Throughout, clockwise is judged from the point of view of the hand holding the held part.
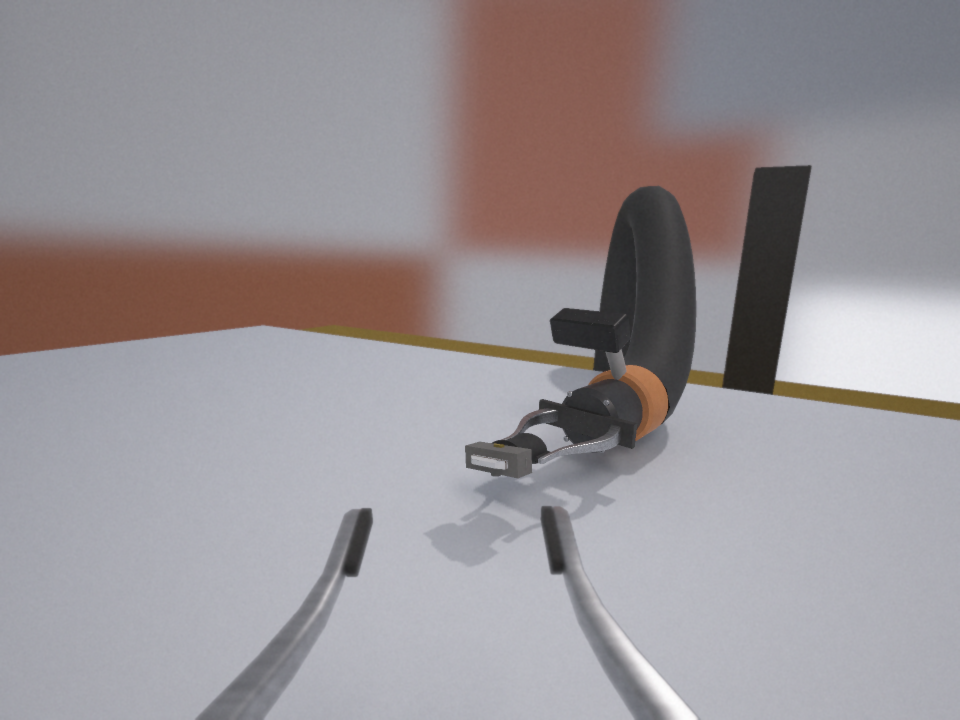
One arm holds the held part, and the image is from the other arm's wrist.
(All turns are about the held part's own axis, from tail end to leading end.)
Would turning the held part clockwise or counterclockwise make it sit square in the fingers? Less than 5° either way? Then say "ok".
counterclockwise
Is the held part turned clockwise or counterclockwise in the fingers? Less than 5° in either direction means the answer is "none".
clockwise
